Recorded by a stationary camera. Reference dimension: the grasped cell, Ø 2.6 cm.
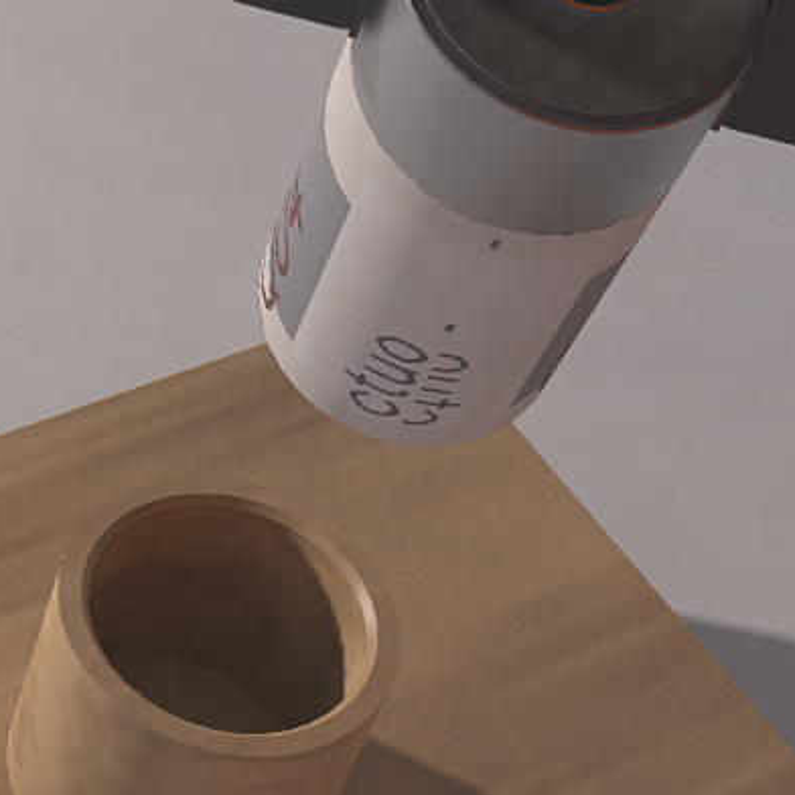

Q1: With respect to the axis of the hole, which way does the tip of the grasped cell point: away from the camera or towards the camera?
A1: Away
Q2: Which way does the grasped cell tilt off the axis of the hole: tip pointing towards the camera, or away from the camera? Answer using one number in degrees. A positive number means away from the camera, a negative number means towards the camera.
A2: 16.8
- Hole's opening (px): (230,610)
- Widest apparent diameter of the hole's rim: 288 px
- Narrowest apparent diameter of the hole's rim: 218 px
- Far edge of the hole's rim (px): (270,513)
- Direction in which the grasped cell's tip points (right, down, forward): [-0.15, 0.38, 0.91]
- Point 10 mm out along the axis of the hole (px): (256,545)
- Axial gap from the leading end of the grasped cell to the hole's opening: 43 mm
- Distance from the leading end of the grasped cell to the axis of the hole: 5 mm
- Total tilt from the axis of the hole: 16.9°
